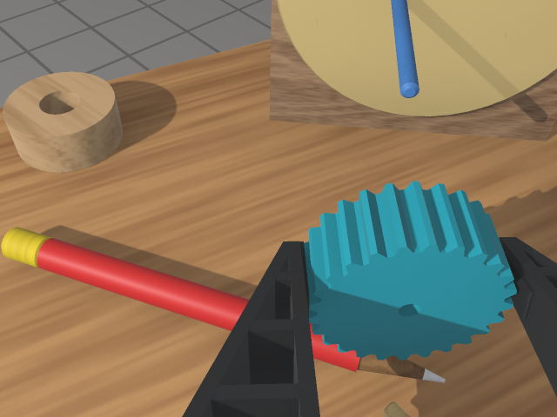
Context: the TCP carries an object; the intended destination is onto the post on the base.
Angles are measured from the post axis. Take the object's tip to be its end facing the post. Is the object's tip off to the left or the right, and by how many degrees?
The left, 6°
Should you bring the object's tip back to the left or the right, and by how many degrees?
The right, 6°
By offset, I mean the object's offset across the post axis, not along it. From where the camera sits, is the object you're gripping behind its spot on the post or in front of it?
Behind
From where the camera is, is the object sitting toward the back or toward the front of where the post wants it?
back
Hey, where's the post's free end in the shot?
[410, 92]
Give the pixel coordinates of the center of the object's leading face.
[396, 248]
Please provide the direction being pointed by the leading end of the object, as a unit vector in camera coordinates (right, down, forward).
[-0.02, -0.73, 0.68]
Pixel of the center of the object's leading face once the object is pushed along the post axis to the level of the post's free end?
[390, 162]
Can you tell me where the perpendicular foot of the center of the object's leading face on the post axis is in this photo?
[420, 179]
